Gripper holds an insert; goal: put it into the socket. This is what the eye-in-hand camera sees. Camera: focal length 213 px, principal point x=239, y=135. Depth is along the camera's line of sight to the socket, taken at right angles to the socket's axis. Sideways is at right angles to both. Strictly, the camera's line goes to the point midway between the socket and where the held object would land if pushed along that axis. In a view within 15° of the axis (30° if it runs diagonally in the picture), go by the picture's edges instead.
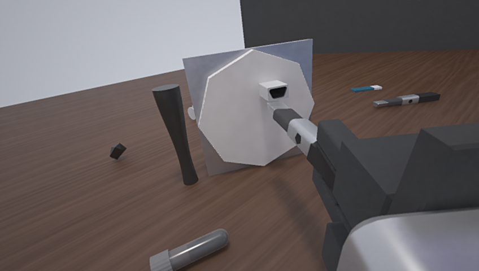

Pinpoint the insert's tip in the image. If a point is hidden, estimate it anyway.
x=274, y=105
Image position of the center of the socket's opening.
x=278, y=92
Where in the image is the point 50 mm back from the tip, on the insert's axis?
x=310, y=139
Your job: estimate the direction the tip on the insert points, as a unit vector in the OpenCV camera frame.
[-0.25, -0.48, 0.84]
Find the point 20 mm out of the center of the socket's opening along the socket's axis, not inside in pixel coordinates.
x=289, y=98
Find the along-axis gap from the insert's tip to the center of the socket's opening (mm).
12.5 mm
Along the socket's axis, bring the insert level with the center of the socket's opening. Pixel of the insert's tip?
x=268, y=101
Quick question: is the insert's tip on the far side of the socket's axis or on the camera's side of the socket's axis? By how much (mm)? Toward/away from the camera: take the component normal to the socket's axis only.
camera's side, 3.7 mm
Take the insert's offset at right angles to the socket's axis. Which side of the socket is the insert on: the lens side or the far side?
the lens side
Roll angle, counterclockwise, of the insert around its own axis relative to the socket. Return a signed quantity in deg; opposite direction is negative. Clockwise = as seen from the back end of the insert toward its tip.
-11
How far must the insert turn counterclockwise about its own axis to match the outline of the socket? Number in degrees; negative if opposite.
11
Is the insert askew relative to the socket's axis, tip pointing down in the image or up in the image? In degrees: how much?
up, 5°
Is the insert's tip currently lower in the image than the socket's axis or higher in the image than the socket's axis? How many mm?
lower, 9.9 mm
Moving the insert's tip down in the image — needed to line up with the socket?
no
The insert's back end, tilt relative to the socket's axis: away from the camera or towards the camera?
away
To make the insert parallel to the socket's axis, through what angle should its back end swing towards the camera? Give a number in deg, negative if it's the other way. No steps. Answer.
4
